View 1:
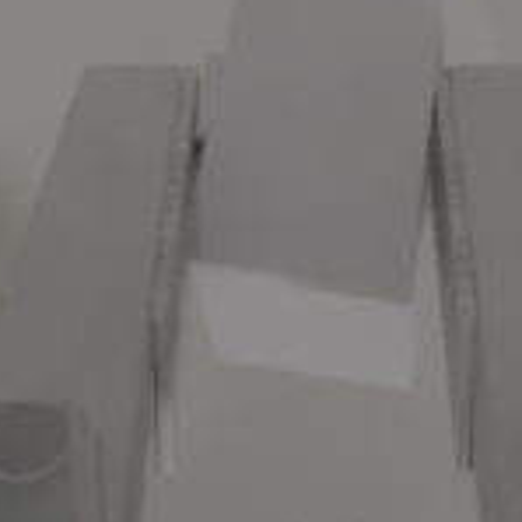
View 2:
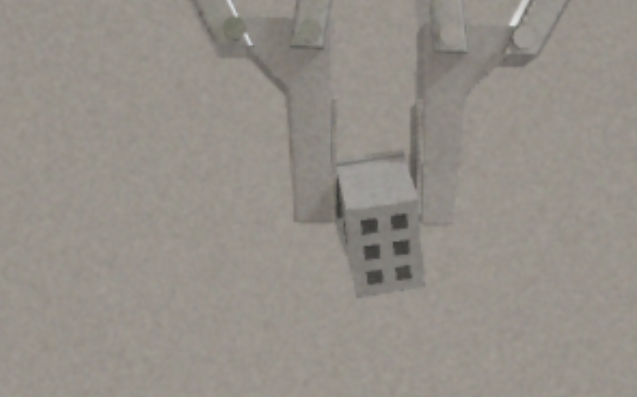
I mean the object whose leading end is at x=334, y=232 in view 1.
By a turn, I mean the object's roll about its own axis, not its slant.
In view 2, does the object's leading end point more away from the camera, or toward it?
Toward
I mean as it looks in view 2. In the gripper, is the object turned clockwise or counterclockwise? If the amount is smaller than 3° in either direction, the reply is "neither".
Counterclockwise
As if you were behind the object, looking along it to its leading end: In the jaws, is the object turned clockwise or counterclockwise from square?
Clockwise
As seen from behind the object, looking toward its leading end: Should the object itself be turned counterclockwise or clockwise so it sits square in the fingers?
Counterclockwise
